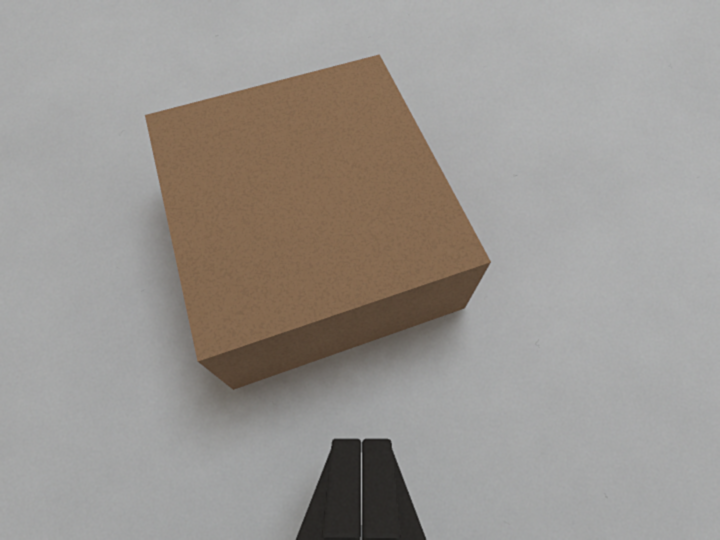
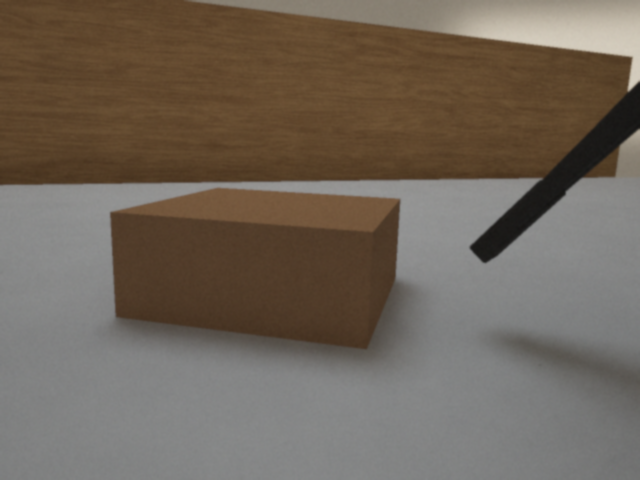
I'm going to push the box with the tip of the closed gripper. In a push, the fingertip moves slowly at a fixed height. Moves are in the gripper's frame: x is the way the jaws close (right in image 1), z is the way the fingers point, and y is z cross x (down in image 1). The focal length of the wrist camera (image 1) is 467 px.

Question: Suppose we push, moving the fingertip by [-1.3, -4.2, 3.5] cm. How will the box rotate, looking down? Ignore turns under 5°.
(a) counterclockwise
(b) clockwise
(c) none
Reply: c
